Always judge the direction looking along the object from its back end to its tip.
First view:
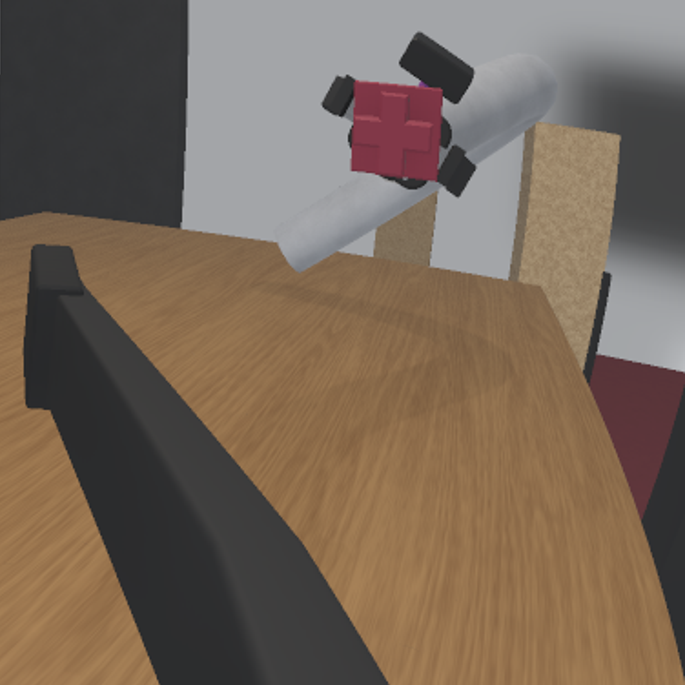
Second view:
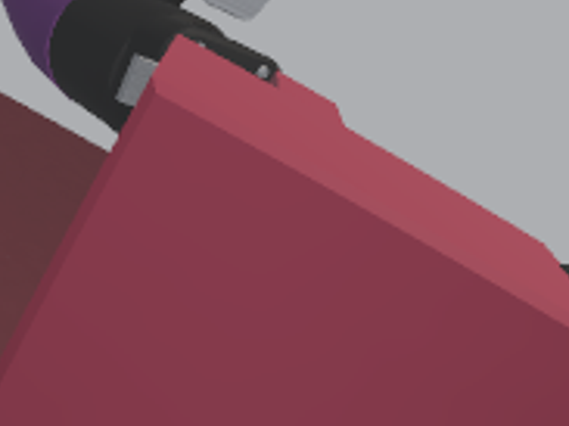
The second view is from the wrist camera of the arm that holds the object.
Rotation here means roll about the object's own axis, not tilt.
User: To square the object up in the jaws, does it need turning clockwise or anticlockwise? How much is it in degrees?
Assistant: 26 degrees anticlockwise
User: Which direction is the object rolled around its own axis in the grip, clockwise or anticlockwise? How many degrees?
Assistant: 26 degrees clockwise
